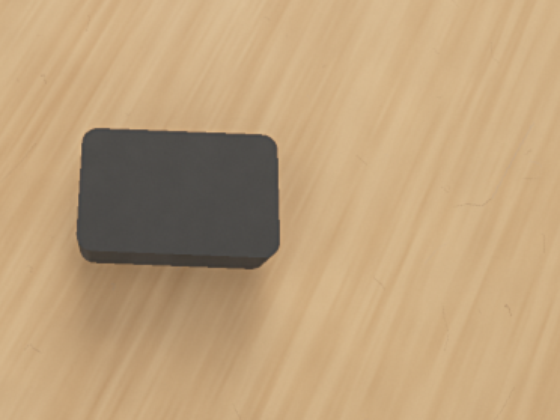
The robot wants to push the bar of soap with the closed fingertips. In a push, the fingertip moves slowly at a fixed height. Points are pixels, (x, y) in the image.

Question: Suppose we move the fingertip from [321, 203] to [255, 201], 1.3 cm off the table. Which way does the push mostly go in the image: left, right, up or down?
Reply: left

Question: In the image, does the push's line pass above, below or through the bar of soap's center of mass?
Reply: Through it

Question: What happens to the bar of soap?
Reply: It slides along with almost no turn.
